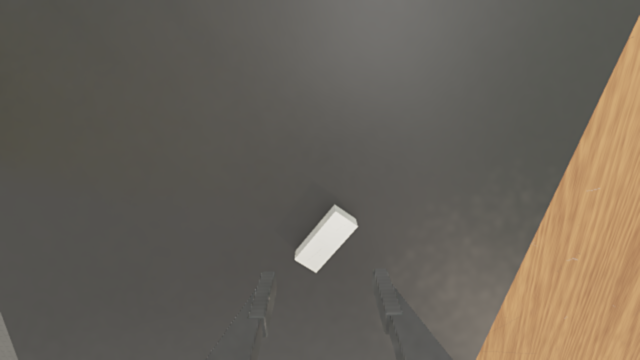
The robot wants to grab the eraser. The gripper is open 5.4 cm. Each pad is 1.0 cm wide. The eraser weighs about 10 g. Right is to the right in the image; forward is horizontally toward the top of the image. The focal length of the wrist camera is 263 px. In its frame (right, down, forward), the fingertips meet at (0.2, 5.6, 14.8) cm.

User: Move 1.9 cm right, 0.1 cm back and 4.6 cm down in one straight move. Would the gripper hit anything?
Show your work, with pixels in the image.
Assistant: Path of the gripper's tip: (324, 279) to (349, 235)
Height above the table: 6.4 cm to 1.8 cm
Nothing is in the way.
Answer: No

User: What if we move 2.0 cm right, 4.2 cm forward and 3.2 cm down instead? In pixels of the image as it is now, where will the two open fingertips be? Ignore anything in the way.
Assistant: (312, 189) and (398, 187)

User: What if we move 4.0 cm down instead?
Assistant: (284, 240) and (360, 238)
